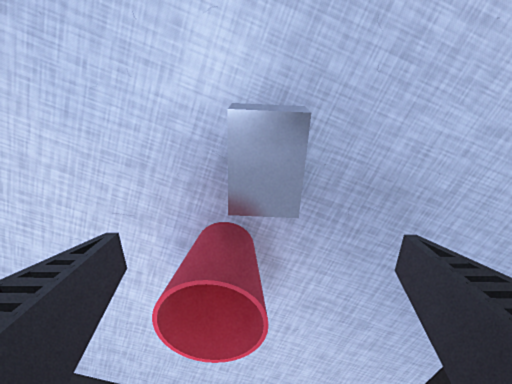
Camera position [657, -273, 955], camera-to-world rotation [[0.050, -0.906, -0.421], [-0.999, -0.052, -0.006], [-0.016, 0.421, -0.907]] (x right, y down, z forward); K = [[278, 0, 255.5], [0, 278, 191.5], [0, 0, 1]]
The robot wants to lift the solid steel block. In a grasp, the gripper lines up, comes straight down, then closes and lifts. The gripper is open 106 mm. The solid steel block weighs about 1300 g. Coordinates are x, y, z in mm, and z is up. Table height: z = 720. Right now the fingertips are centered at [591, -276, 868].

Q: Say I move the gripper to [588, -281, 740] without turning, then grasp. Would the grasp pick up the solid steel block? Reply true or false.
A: true

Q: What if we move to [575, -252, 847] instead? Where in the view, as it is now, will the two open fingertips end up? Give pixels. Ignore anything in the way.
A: [97, 248] and [320, 250]

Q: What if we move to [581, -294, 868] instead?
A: [172, 272] and [438, 275]

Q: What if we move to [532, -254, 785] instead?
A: [155, 246] and [298, 247]

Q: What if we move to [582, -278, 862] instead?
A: [137, 258] and [392, 260]

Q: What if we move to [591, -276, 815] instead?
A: [165, 193] and [356, 194]

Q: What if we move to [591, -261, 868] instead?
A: [84, 248] and [359, 251]

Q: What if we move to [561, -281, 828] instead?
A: [171, 251] and [361, 253]
